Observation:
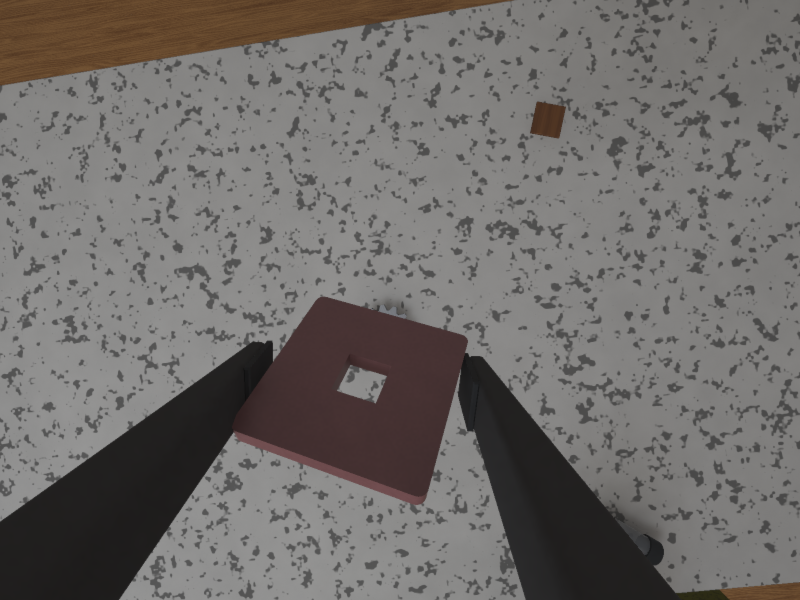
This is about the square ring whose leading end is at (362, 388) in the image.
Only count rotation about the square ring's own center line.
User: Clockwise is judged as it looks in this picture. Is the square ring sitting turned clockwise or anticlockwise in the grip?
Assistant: clockwise
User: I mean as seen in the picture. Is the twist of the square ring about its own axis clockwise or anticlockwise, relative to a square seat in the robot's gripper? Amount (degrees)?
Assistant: 16 degrees clockwise
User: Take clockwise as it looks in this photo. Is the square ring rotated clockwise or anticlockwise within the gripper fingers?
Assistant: clockwise
